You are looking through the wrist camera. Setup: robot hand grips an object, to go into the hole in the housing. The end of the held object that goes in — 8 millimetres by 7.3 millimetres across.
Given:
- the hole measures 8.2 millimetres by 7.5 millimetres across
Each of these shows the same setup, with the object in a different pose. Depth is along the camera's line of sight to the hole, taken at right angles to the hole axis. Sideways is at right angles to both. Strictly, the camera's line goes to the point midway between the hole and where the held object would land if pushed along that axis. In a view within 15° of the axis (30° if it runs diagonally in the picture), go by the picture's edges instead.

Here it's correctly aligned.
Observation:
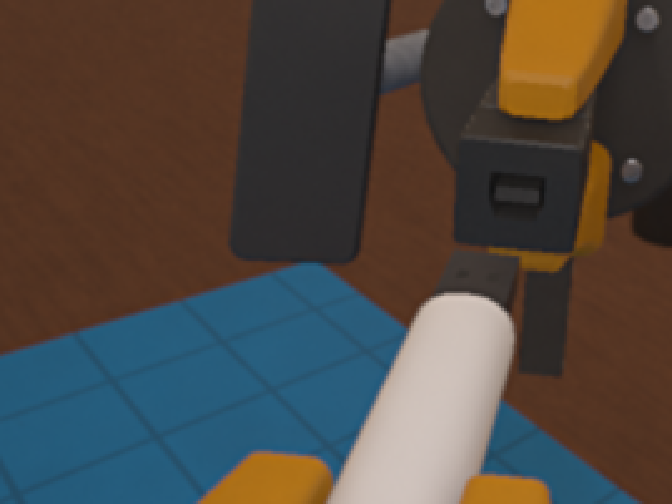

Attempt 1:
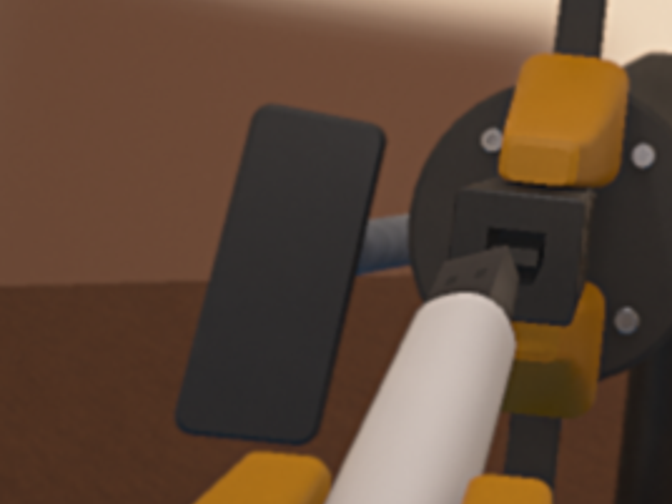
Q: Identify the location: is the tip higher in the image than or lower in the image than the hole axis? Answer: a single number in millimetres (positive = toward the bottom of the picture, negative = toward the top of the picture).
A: +0.5
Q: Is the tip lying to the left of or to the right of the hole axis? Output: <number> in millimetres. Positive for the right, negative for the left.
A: -1.3
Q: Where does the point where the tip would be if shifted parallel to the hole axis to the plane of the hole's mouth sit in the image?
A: (504, 260)
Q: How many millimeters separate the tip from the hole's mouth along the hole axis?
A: Can't tell exactly from nearly end-on: probably 7 to 20 mm. A side view would help.

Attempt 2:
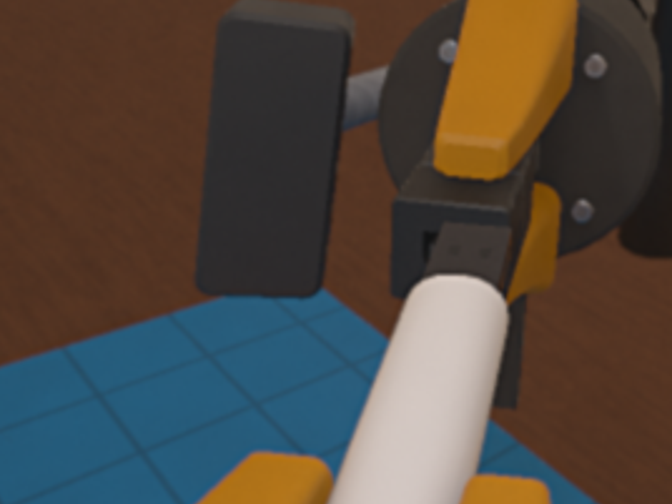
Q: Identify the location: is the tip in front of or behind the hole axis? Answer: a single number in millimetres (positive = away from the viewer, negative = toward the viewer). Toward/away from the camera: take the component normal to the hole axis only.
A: -18.6
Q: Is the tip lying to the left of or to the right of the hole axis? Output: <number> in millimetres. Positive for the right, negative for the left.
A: +3.2
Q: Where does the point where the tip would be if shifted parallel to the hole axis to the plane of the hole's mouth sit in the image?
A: (513, 163)
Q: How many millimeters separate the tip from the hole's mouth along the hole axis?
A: 26.9 mm
